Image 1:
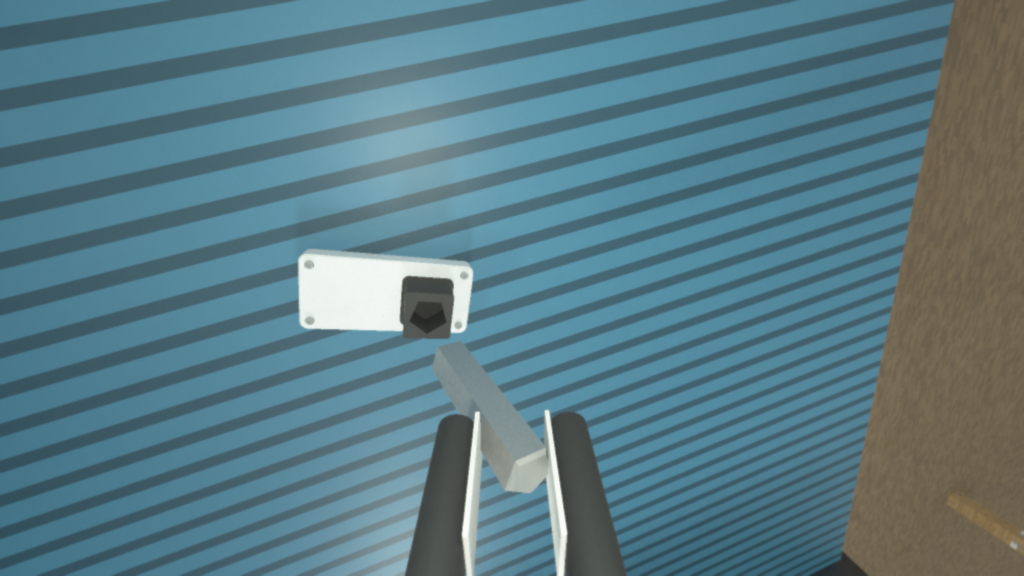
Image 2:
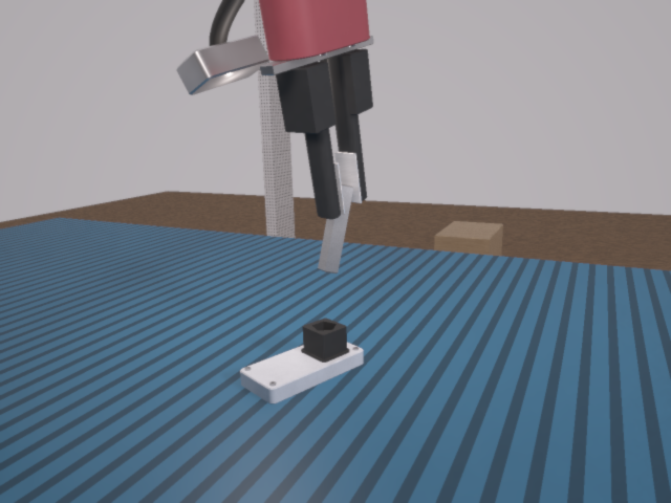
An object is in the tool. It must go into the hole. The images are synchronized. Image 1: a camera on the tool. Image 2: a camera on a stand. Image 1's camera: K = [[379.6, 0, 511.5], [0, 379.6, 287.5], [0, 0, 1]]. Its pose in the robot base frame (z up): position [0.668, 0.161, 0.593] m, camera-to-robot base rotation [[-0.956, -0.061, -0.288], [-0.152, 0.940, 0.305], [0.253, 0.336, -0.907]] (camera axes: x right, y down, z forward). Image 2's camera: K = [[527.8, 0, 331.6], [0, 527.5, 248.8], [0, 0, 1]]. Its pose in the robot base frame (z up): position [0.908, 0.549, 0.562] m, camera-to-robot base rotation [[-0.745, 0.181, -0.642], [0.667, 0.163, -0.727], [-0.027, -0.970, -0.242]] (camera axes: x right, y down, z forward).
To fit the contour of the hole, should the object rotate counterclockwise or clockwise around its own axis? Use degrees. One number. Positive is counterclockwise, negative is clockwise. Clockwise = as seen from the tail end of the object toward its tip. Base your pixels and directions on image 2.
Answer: -9.5
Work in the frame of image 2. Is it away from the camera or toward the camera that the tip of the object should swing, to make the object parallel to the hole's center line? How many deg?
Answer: away, 8.7°
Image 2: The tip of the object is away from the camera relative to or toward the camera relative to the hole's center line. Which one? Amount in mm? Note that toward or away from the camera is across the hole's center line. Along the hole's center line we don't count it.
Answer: away, 5 mm
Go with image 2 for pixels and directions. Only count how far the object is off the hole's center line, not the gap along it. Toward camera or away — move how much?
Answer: 5 mm toward the camera.
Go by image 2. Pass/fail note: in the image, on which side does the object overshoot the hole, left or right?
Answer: Right
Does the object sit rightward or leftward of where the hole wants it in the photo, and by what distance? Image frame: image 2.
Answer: Rightward, 5 mm
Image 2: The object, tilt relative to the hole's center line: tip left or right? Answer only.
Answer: left
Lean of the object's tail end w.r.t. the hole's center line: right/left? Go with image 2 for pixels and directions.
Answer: right
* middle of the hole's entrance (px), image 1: [428, 316]
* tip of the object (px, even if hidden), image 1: [449, 356]
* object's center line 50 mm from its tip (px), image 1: [501, 431]
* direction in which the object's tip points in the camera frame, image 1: [-0.49, -0.36, 0.79]
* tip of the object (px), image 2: [328, 271]
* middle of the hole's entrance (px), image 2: [324, 326]
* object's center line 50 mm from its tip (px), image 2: [340, 209]
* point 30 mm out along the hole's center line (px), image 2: [323, 290]
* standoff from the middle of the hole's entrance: 44 mm
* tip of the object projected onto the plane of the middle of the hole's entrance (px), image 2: [330, 323]
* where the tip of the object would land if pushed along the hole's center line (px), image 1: [440, 316]
